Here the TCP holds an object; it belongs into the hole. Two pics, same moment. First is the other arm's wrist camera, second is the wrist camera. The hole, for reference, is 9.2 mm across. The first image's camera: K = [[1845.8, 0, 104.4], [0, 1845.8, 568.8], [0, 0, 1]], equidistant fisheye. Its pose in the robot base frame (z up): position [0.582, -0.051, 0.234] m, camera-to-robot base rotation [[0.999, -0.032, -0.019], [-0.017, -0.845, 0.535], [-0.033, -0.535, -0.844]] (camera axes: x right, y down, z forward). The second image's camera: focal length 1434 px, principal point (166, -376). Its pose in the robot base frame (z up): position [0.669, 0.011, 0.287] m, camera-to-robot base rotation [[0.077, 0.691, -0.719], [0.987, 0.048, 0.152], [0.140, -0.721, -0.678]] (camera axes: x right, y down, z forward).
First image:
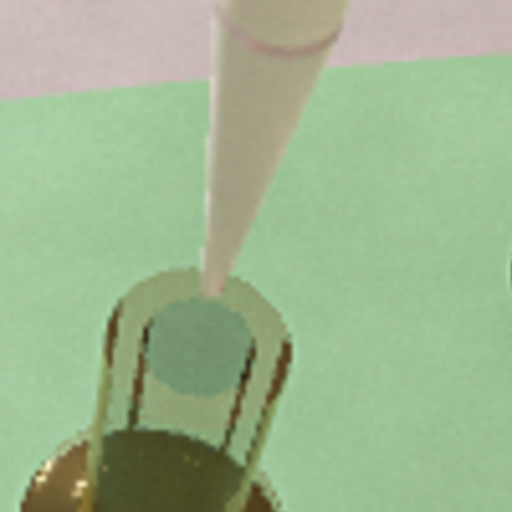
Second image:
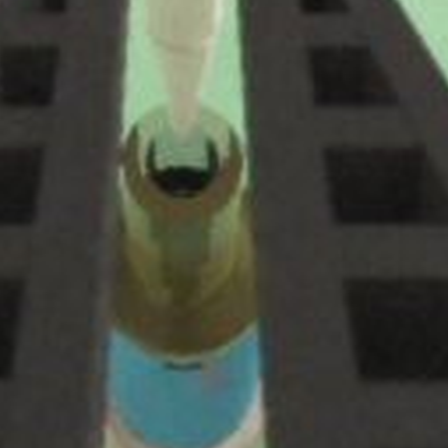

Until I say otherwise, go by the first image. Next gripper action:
It's lined up and straight, so guide it straight in.
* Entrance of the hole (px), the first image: (198, 346)
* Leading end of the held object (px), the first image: (212, 289)
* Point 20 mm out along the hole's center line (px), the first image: (231, 205)
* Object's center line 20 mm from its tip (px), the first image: (249, 132)
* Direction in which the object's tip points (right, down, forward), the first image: [-0.08, 0.40, 0.91]
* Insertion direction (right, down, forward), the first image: [-0.07, 0.40, 0.92]
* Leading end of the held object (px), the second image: (181, 134)
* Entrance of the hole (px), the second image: (182, 160)
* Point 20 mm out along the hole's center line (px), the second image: (181, 97)
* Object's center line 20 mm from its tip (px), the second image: (182, 65)
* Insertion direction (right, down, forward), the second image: [0.01, 0.64, 0.76]
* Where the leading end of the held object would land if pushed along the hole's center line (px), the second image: (182, 160)
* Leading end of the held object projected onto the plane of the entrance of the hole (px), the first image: (198, 346)
